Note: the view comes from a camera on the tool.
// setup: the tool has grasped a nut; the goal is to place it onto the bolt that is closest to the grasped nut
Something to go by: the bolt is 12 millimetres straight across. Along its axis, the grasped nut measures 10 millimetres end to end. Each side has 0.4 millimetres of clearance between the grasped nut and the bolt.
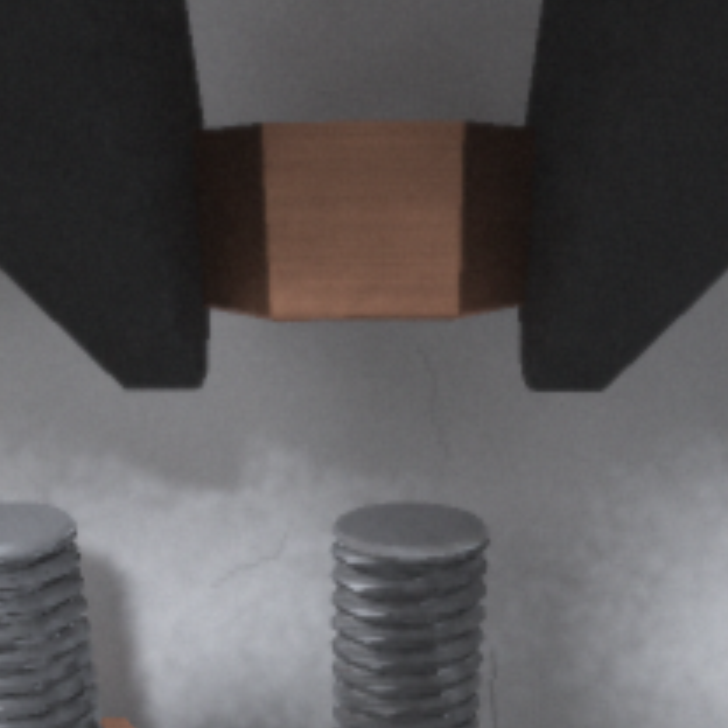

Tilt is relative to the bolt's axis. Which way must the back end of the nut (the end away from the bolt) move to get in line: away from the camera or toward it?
Toward it
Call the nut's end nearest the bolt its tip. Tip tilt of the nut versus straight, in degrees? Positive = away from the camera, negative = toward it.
-2°
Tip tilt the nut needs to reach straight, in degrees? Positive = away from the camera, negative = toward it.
+2°
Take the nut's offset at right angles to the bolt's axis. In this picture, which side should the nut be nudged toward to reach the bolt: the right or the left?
It should be nudged toward the right.
